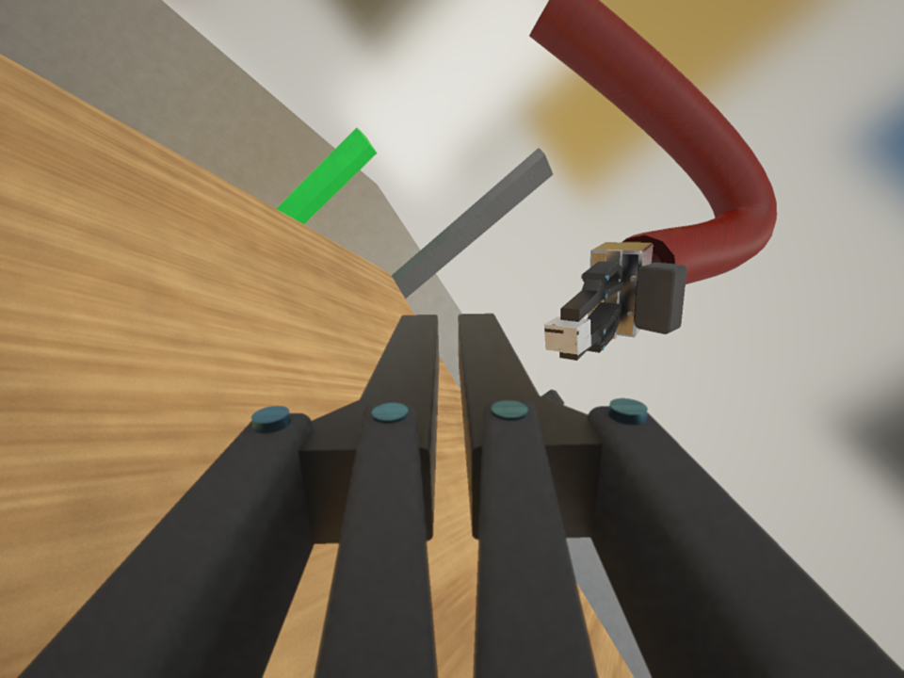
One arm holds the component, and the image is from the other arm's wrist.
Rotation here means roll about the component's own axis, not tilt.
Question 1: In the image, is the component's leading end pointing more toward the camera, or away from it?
Toward
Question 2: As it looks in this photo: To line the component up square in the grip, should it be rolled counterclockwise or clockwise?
Clockwise
